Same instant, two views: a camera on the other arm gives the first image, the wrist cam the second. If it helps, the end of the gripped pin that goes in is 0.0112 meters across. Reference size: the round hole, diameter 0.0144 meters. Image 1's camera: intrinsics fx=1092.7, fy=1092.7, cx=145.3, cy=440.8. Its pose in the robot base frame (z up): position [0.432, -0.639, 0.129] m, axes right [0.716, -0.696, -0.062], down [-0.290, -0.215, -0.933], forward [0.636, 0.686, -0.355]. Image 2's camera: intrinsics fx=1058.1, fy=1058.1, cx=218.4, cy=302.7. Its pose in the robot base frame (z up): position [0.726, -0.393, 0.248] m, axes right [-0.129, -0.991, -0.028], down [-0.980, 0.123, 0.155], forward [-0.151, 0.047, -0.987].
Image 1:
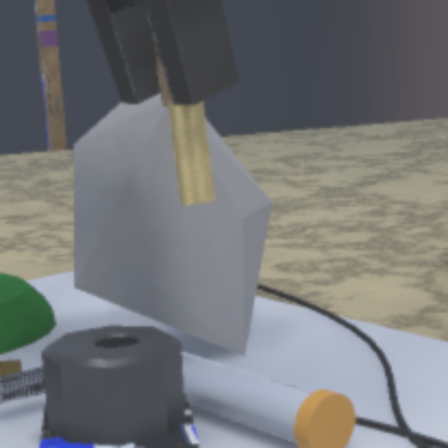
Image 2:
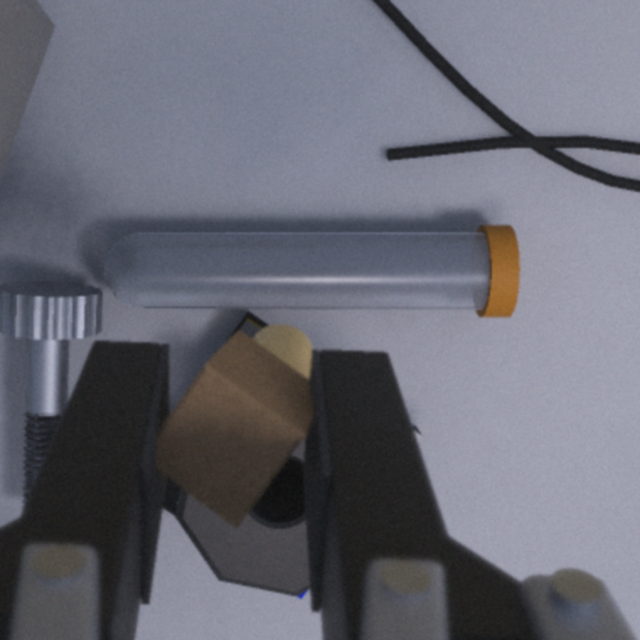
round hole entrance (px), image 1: (116, 340)
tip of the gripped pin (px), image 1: (198, 203)
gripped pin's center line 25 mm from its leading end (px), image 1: (187, 123)
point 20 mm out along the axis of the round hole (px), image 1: (112, 277)
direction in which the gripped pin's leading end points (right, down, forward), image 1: [0.14, 0.96, 0.23]
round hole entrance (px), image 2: (279, 491)
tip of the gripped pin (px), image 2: (280, 356)
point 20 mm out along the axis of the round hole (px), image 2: (282, 526)
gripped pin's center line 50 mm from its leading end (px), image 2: (229, 434)
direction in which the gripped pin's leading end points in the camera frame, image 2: [0.18, -0.14, 0.97]
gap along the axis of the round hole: 37.5 mm
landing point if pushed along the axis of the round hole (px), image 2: (275, 318)
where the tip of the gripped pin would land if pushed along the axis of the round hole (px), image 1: (203, 316)
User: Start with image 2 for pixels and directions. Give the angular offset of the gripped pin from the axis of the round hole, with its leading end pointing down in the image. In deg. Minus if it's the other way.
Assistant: +1
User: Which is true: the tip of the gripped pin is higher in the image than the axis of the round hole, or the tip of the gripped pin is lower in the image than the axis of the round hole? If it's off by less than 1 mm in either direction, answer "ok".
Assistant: higher
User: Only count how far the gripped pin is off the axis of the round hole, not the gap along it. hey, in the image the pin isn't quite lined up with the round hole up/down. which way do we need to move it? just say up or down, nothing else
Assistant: down
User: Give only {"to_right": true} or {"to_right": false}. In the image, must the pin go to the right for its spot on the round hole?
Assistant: {"to_right": true}
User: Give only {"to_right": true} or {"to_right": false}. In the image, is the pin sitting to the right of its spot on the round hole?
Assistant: {"to_right": false}
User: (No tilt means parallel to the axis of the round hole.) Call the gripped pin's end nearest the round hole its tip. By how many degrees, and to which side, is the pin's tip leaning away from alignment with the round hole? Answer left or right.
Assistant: 9 degrees, right
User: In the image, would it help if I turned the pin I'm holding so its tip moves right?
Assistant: No
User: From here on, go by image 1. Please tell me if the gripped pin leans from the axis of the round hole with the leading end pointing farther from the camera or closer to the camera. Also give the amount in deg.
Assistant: closer, 8°
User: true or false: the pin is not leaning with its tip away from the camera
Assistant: true
